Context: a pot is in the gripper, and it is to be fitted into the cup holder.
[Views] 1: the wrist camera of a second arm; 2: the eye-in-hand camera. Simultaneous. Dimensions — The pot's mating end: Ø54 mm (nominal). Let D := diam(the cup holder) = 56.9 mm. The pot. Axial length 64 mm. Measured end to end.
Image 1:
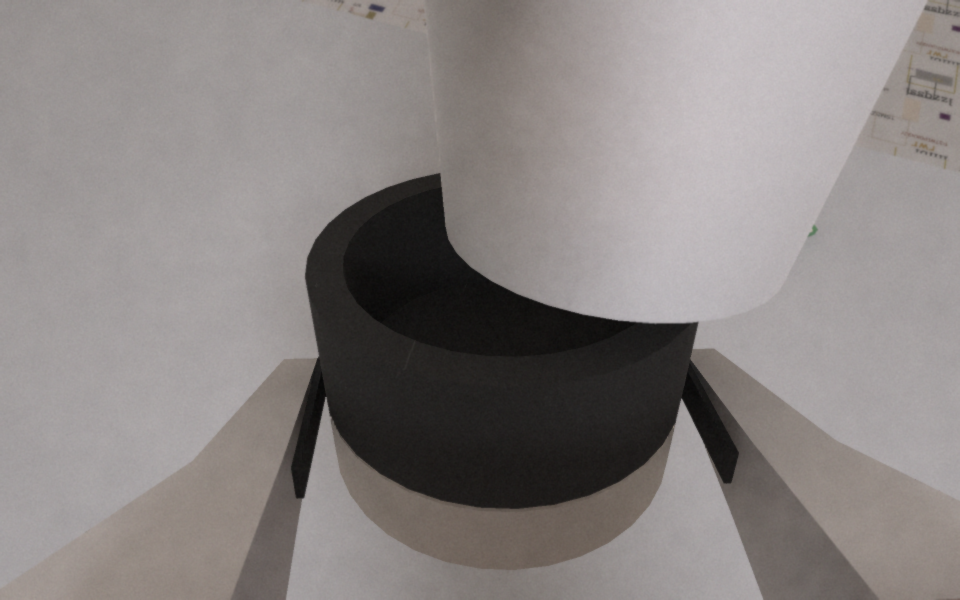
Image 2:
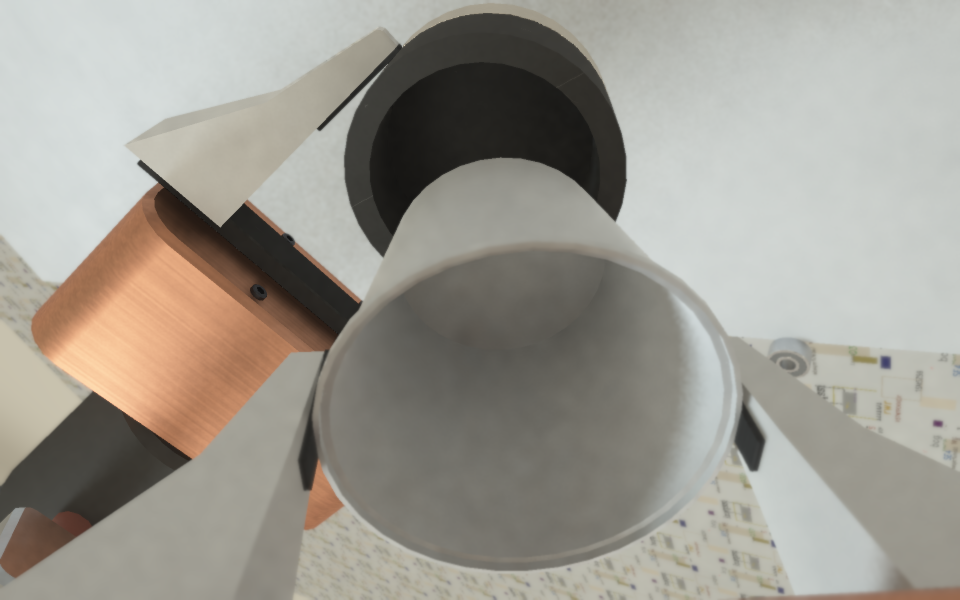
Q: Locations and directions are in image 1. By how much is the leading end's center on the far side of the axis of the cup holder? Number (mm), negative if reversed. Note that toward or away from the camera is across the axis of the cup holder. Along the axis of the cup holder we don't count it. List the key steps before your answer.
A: Image 1: leading end at (612, 233), cup holder at (504, 252)
Image 2: leading end at (501, 261), cup holder at (483, 181)
Let g be the gap along the axis, d the offset away from image 1's camera, and s the offset to the right in image 1
s ≈ 17.9 mm
In image 1 it looks 3.4 mm out along the axis: 0.85 g + 0.53 d - 0.04 s = 3.4
In image 2 it looks 18.9 mm out along the axis: 0.37 g - 0.6 d + 0.71 s = 18.9
Solving: g = 8.1 mm, d = -5.3 mm
Final answer: -5.3

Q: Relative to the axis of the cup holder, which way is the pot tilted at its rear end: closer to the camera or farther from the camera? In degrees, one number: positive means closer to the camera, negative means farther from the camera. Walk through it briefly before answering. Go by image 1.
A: If it were straight, the pot would be seen about 60° from end-on
It's seen about 66° from end-on
Its rear end leans 66 - 60 = 6° farther from the camera, so its leading end points closer to the camera
Final answer: -6

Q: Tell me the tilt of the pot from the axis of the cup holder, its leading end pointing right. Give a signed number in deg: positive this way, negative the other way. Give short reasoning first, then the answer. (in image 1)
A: Leading end at (612, 233)
30 mm back along its center line: (646, 39)
If it were straight, that would be at (635, 44)
The difference has a component of 12.5 px right
At about 7.32 px/mm, that's 12.5 / 7.32 = 1.7 mm
Its rear end leans asin(1.7 / 30) = 3° that way, so its leading end points left
Final answer: -3
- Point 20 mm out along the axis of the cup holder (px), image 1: (506, 147)
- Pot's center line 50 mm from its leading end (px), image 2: (521, 385)
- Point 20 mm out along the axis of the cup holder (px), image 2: (478, 214)
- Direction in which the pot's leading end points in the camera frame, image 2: [-0.05, -0.51, 0.86]
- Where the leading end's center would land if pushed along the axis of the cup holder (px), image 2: (502, 247)
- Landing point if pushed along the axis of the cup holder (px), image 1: (606, 275)
